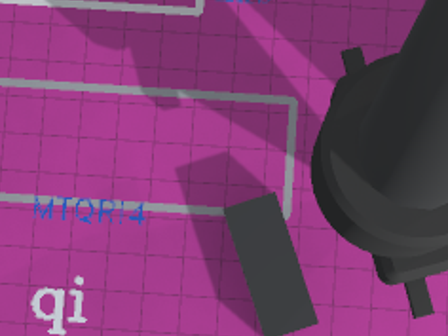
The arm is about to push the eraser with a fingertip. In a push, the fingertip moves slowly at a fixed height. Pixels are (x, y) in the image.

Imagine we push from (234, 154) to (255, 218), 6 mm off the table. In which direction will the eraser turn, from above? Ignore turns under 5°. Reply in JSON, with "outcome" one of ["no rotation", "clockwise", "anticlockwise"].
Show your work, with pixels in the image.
In the image, it goes mostly down.
The center of mass is at (270, 266).
The push's line passes through the center of mass.
Pushing down, through the center of mass, slides it with almost no turn.
Answer: {"outcome": "no rotation"}
